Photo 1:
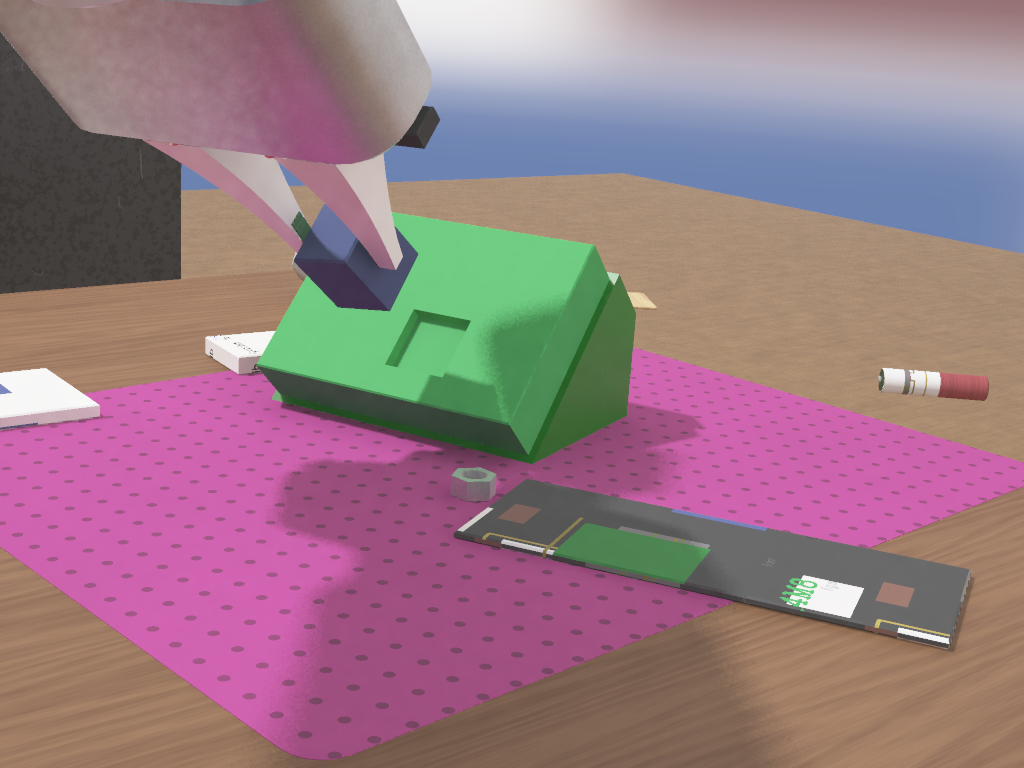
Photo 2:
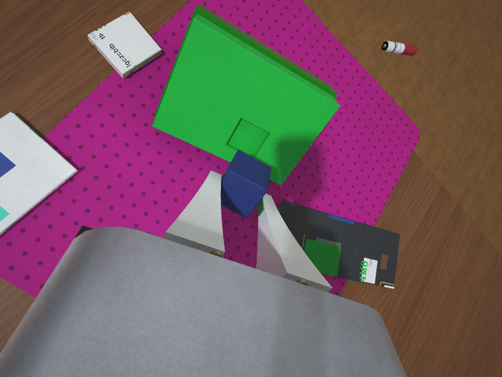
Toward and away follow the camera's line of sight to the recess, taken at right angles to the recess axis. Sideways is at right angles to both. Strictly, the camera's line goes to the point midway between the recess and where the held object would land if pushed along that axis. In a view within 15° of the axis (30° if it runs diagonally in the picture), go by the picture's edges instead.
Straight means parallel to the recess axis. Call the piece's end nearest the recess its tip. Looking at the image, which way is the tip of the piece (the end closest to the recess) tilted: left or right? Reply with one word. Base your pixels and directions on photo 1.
right

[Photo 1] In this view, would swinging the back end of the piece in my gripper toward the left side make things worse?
Yes

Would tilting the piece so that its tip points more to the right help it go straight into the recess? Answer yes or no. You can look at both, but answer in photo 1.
no

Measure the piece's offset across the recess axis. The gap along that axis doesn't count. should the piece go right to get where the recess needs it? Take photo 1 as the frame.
yes

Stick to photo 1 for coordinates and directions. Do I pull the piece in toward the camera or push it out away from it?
Push it out away from the camera, 1.6 mm.

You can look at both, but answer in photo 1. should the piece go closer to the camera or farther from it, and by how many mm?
farther from the camera, 1.6 mm

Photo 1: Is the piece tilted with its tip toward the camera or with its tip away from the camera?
It's tilted 7° with its tip toward the camera.

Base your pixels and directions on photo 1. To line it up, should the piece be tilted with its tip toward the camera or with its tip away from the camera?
Tilt it 7° with its tip away from the camera.

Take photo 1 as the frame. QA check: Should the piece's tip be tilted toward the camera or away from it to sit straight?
The tip should be tilted 7° away from the camera.
